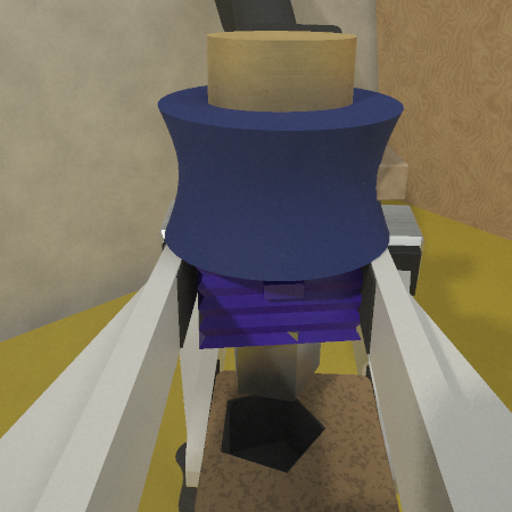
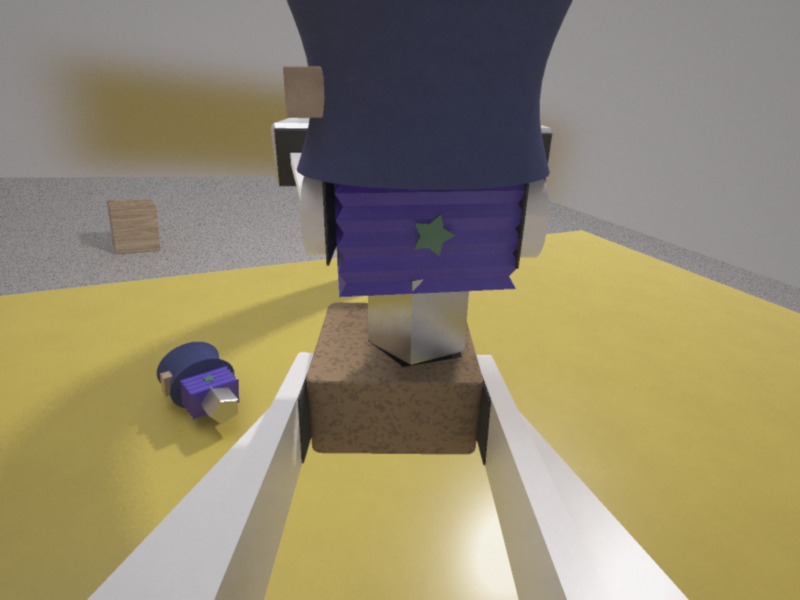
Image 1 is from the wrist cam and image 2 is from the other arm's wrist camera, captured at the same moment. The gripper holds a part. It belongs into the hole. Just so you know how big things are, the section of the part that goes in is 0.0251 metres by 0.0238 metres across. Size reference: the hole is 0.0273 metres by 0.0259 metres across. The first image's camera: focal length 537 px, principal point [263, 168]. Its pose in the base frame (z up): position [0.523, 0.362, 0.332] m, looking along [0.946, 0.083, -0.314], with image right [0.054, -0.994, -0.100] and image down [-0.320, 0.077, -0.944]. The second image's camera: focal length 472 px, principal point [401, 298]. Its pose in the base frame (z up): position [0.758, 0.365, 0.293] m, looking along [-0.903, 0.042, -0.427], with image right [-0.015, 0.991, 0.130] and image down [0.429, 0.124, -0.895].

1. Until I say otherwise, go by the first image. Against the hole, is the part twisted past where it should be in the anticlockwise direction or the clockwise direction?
anticlockwise
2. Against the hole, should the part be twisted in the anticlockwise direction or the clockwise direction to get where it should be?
clockwise
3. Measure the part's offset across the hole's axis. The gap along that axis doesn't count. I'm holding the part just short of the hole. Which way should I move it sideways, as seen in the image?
Left.
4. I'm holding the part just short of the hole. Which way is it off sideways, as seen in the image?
Right.
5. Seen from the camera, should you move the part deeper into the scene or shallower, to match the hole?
Shallower
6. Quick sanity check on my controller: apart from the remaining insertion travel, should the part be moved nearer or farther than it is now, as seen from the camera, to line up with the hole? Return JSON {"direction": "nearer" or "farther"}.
{"direction": "nearer"}
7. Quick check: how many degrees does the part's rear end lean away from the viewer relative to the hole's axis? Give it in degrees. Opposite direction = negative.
0
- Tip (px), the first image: [273, 371]
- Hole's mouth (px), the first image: [269, 426]
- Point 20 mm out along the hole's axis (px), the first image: [270, 364]
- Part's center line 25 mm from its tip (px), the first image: [275, 295]
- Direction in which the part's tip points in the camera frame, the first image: [-0.02, 0.94, 0.34]
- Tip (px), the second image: [417, 339]
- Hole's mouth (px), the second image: [417, 341]
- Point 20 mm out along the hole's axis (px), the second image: [420, 278]
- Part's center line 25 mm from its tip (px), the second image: [420, 250]
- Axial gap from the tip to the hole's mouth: 7.5 mm
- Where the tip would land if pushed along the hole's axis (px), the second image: [417, 363]
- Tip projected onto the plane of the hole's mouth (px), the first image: [273, 392]
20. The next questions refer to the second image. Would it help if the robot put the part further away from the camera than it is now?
Yes
